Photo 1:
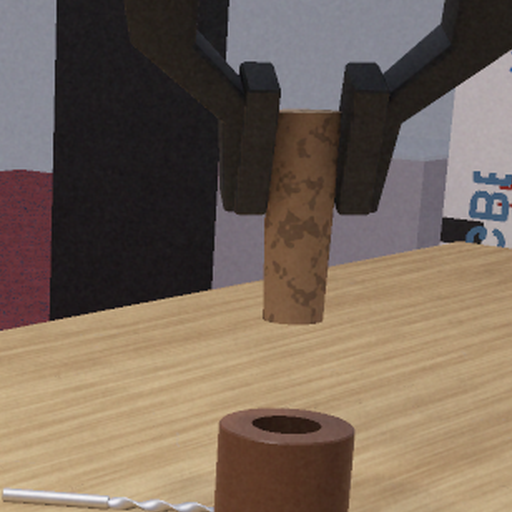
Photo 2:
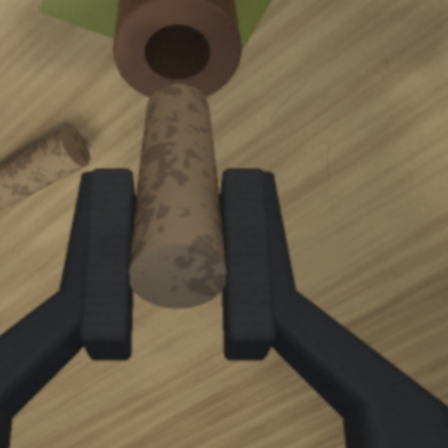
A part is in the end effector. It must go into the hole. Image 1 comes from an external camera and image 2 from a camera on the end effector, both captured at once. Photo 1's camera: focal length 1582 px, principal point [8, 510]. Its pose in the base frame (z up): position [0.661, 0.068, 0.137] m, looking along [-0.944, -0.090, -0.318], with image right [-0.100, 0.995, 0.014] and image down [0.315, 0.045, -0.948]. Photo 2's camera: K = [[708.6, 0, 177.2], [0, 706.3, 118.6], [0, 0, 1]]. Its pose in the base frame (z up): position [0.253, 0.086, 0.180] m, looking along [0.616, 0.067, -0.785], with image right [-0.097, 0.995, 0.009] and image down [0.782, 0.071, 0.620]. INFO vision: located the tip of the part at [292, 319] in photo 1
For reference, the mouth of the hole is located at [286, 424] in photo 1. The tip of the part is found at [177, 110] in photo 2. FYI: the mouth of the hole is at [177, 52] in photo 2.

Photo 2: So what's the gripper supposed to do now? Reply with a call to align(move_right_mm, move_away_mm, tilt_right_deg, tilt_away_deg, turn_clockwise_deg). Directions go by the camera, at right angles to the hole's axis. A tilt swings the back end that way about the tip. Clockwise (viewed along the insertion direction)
align(0.1, 1.2, 1, 1, 0)
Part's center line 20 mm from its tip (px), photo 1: [298, 221]
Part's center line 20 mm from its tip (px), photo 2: [177, 178]
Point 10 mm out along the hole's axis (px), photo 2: [177, 79]
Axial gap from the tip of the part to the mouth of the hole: 22.1 mm
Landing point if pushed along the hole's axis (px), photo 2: [176, 48]
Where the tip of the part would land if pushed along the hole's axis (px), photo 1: [285, 423]
